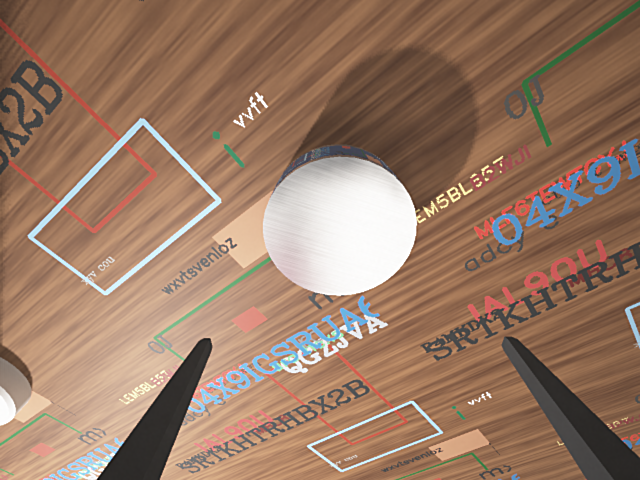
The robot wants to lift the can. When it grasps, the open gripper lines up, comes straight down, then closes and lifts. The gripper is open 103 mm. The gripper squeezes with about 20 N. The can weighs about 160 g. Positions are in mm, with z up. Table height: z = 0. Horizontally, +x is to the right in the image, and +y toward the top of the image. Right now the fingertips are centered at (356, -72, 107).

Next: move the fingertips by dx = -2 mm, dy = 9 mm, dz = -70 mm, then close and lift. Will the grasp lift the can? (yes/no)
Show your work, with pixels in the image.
Open fingertips: (247, 233) and (436, 230)
Their height above the table: 37 mm
Way in: clear.
Between the pads: nothing. They close 2 mm short of it.
Answer: no

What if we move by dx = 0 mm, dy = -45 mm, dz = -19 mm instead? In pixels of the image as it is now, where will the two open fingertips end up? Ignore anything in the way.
(239, 381) and (456, 380)

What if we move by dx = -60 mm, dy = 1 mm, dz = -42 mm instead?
(116, 272) and (330, 270)

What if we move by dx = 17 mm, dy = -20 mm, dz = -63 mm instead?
(283, 284) and (465, 282)

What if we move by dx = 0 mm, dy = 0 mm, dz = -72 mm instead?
(253, 246) and (436, 244)

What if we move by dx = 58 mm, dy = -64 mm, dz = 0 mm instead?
(361, 446) and (593, 447)

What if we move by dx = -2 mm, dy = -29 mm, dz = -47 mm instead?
(246, 315) and (438, 314)
